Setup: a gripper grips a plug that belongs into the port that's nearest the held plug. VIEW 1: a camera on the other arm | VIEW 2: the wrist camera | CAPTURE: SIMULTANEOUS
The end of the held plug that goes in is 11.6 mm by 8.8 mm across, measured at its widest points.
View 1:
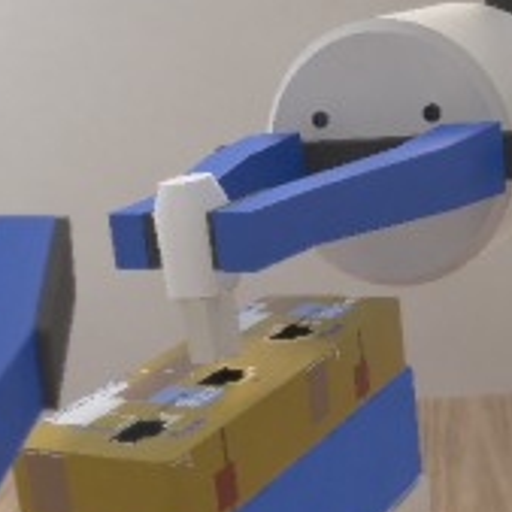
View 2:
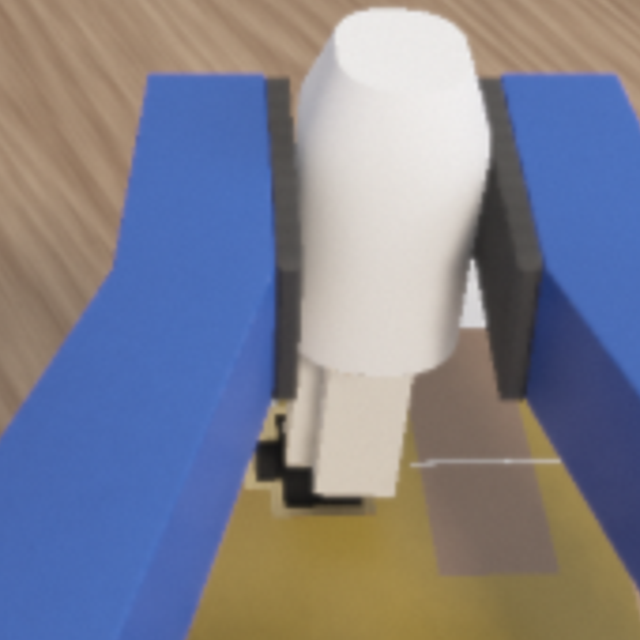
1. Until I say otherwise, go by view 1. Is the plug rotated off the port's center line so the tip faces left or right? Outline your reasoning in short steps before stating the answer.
Tip at (217, 355)
30 mm back along its center line: (194, 224)
If it were straight, that would be at (200, 223)
The difference has a component of 6.5 px left
At about 4.62 px/mm, that's 6.5 / 4.62 = 1.4 mm
Its top leans asin(1.4 / 30) = 3° that way, so its tip points right
So: Right
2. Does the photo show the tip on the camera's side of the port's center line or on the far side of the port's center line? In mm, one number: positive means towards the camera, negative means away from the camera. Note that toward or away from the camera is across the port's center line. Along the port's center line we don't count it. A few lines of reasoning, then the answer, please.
View 1: tip at (217, 355), port at (222, 376)
View 2: tip at (349, 449), port at (317, 459)
Let g be the gap along the axis, d the offset away from view 1's camera, and s the offset to the right in view 1
s ≈ -0.4 mm
In view 1 it looks 4.7 mm out along the axis: 0.95 g + 0.3 d = 4.7
In view 2 it looks 1.0 mm out along the axis: 0.72 g - 0.53 d - 0.44 s = 1.0
Solving: g = 3.8 mm, d = 3.6 mm
So: -3.6
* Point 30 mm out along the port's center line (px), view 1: (205, 243)
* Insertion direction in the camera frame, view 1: [0.13, 0.96, 0.24]
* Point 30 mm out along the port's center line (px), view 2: (332, 182)
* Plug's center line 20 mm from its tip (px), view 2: (374, 264)
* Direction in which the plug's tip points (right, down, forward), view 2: [-0.05, 0.81, 0.59]
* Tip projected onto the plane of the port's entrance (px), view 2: (347, 481)
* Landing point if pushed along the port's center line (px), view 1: (220, 371)
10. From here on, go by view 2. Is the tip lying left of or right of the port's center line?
Right
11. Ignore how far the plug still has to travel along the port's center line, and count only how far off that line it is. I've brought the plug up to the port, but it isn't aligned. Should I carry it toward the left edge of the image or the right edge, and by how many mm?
The left edge, 2.7 mm
